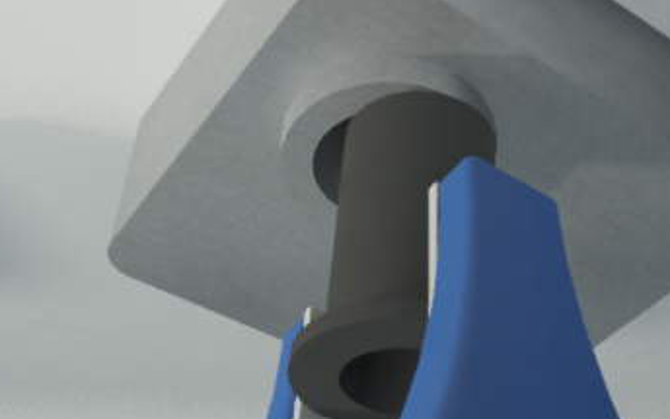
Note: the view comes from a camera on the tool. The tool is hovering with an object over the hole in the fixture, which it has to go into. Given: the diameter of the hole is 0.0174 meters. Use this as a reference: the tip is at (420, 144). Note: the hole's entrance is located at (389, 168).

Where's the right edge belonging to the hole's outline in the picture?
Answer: (465, 168)
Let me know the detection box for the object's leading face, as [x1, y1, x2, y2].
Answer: [346, 91, 495, 192]
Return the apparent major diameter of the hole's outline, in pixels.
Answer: 153
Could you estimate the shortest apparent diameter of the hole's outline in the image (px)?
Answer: 112
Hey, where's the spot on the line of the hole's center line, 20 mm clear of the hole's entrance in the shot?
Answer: (387, 304)
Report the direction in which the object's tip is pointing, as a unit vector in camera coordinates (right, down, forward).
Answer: [0.05, -0.80, 0.60]
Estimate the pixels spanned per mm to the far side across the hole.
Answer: 6.5
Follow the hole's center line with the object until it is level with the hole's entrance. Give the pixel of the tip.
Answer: (420, 137)
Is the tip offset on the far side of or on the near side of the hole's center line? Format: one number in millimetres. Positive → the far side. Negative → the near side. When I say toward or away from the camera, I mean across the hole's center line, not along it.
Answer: -4.6
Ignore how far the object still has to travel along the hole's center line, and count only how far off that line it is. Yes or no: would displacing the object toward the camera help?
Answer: No
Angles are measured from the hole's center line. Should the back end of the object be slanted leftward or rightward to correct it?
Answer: It should be slanted rightward.
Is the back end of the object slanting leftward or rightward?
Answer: It slants leftward.
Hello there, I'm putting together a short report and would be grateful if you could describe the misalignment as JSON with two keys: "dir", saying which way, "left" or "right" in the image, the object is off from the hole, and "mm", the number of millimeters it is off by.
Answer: {"dir": "right", "mm": 3.5}
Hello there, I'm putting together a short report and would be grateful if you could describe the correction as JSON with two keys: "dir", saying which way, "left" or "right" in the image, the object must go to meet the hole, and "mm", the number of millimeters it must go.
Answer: {"dir": "left", "mm": 3.5}
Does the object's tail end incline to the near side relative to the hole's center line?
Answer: no
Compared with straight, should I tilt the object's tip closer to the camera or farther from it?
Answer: Farther from the camera.
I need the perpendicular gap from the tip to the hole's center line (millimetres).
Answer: 5.8
